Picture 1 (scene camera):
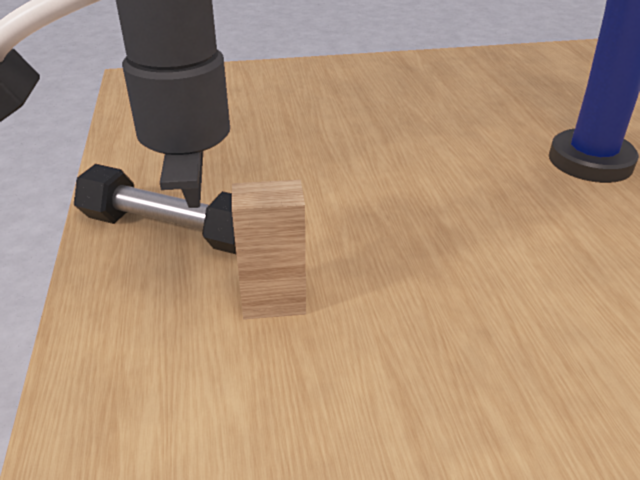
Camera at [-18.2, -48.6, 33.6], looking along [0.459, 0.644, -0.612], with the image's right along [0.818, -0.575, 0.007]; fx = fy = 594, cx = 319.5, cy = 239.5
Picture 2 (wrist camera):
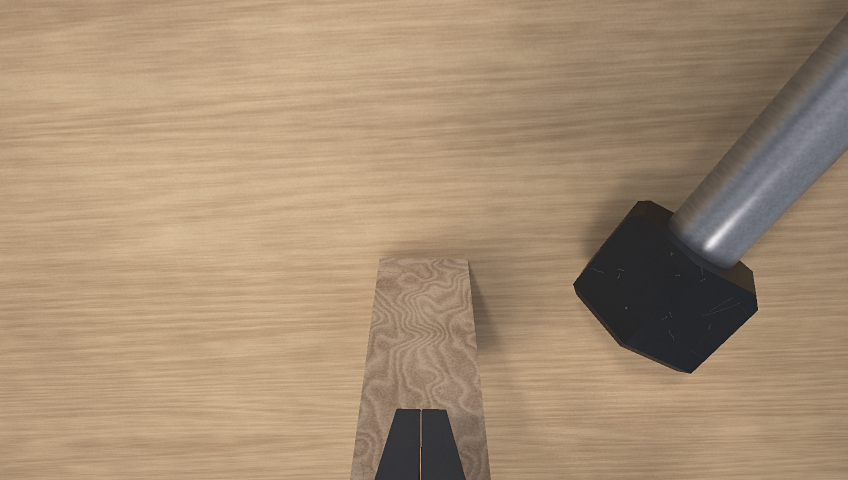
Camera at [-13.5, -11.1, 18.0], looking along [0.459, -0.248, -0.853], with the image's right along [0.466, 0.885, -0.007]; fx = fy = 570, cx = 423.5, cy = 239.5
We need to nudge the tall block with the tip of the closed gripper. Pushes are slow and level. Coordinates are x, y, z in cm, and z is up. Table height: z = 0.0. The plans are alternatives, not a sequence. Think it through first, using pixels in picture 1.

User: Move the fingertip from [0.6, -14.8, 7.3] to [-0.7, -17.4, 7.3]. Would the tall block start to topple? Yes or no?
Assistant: Center of mass: [270, 252]
Path: [265, 204] to [269, 226]
The push is 7.3 cm up, and the edge of the base is 1.7 cm past the center of mass.
Tipping takes table friction over about 0.2, and most tables have more.
Answer: Yes

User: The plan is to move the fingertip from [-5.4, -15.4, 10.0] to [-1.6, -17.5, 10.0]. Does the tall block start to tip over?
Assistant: Center of mass: [270, 252]
Path: [194, 204] to [256, 201]
The push is 10.0 cm up, and the edge of the base is 2.5 cm past the center of mass.
Tipping takes table friction over about 0.2, and most tables have more.
Answer: Yes
